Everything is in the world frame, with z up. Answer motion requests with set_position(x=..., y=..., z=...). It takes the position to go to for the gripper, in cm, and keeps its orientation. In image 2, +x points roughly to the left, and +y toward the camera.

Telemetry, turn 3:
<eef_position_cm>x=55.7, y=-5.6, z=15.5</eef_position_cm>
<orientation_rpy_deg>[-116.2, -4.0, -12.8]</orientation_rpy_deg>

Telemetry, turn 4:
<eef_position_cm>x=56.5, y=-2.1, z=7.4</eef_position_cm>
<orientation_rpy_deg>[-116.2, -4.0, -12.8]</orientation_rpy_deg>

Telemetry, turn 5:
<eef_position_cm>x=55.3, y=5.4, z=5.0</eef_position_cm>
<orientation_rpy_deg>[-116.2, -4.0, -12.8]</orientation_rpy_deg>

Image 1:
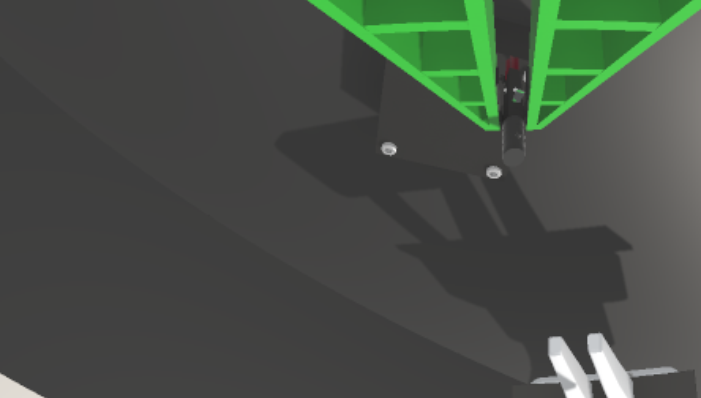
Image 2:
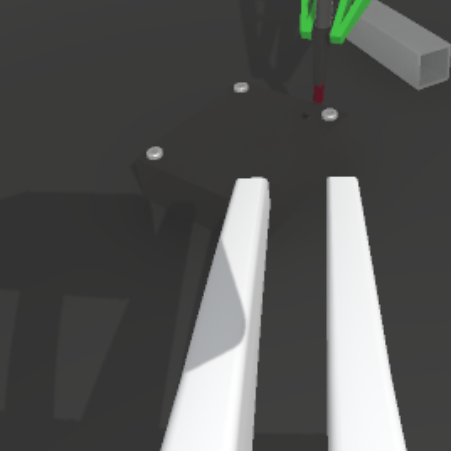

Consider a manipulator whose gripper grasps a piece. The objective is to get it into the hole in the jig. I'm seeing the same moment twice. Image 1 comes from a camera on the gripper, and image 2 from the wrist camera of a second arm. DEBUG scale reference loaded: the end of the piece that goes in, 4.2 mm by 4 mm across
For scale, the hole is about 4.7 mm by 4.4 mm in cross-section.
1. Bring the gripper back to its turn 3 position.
set_position(x=55.7, y=-5.6, z=15.5)
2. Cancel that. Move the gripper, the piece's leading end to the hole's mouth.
set_position(x=55.8, y=6.2, z=4.9)
